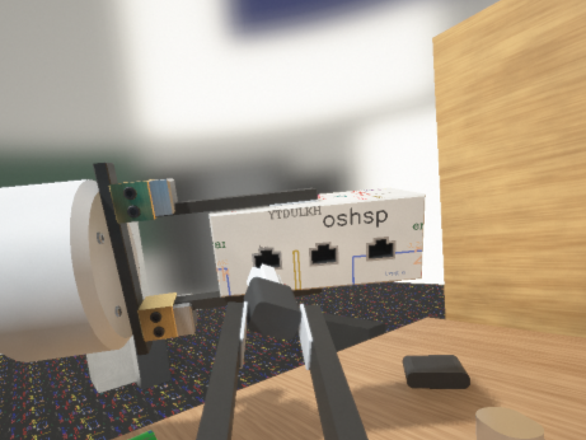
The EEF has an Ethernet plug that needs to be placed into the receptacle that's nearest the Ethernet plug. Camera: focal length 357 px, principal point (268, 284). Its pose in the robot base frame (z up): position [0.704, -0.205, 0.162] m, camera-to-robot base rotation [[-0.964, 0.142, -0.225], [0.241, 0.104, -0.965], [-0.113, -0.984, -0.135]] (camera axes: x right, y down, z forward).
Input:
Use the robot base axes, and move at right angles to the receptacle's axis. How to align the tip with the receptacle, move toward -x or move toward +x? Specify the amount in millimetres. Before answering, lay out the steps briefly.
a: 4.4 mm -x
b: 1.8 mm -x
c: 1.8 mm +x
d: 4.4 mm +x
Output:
Move to the right ≈ 1.9 mm, along [-0.97, 0.23, -0.11]
Move toward the bottom of the picture ≈ 1.1 mm, along [0.06, -0.21, -0.98]
x: 1.9 × -0.97 + 1.1 × 0.06 = -1.8 mm
=> b
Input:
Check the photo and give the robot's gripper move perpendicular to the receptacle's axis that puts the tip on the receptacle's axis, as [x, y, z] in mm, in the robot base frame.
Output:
[-1.8, 0.2, -1.3]
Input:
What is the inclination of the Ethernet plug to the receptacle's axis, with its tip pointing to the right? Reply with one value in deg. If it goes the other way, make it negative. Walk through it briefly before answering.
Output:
Tip at (263, 277)
30 mm back along its center line: (273, 314)
If it were straight, that would be at (262, 305)
The difference has a component of 10.7 px to the right
At about 3.07 px/mm, that's 10.7 / 3.07 = 3.5 mm
Its tail end leans asin(3.5 / 30) = 7° that way, so its tip points to the left
=> -7
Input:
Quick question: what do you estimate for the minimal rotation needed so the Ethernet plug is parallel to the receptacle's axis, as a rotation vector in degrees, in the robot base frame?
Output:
[6, -3, -6]
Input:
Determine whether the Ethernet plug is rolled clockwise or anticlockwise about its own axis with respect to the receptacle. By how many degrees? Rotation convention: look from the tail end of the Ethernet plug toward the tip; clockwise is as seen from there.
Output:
clockwise, 26°
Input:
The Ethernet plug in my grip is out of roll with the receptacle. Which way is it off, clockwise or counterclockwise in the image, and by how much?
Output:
Clockwise, by 26°.
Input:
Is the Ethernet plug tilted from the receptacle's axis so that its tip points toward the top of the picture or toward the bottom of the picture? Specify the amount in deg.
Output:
up, 6°
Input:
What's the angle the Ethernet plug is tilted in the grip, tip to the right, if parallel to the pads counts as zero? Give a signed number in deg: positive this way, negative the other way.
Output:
-7
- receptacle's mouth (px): (267, 261)
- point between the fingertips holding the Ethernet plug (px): (273, 315)
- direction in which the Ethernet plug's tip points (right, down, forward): [-0.13, -0.41, 0.90]
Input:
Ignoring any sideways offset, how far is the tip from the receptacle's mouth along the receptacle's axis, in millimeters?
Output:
Can't tell exactly when looking along the axis: probably 25 to 43 mm. A side view would help.
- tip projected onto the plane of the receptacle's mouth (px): (263, 259)
